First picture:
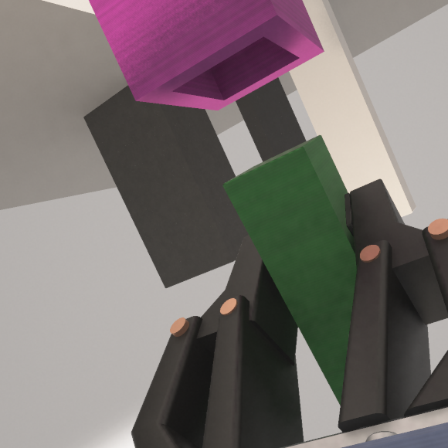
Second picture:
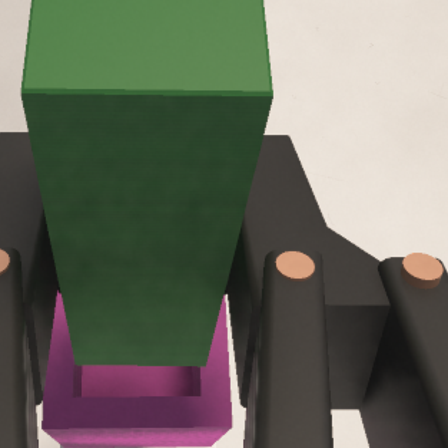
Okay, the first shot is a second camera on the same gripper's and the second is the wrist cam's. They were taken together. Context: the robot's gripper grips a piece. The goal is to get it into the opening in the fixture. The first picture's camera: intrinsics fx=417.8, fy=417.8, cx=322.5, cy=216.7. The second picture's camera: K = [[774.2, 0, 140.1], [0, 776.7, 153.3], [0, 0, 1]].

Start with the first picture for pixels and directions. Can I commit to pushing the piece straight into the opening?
Not yet. Swing the piece's tail end 2.4° left and 7.8° closer to the camera, pivoting on its leading end. Then guide it straight in.
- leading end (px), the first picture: (274, 157)
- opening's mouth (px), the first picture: (240, 73)
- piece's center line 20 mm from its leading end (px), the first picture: (307, 224)
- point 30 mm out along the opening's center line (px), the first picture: (288, 179)
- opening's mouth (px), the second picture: (136, 331)
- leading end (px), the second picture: (141, 304)
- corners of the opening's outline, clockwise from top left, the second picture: (75, 271), (196, 270), (201, 395), (72, 397)
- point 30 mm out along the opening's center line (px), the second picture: (135, 295)
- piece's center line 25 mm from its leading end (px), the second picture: (142, 243)
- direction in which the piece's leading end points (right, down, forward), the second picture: [-0.01, 0.54, 0.84]
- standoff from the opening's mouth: 2.32 cm
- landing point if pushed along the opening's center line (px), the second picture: (141, 331)
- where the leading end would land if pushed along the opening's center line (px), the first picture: (237, 75)
